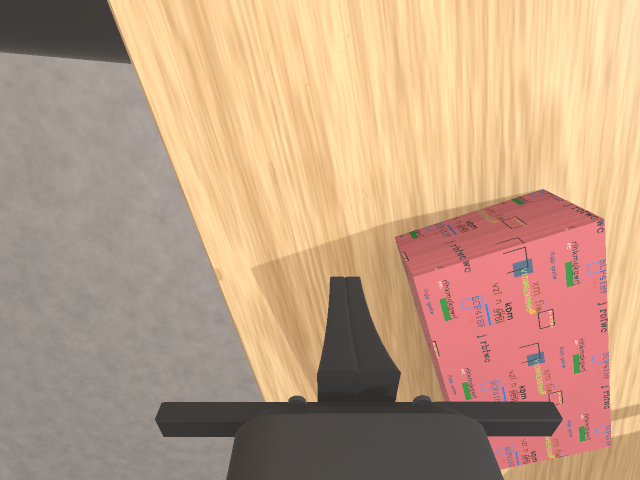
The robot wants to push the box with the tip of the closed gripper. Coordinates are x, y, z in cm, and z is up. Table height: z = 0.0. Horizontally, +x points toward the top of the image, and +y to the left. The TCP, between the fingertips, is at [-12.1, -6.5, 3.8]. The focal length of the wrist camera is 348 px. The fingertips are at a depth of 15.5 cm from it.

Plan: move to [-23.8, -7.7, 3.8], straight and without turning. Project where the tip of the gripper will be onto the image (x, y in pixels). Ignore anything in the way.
[359, 454]

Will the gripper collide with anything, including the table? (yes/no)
no

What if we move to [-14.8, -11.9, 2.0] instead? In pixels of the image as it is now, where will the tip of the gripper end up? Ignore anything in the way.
[444, 307]

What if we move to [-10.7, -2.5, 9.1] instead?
[218, 337]
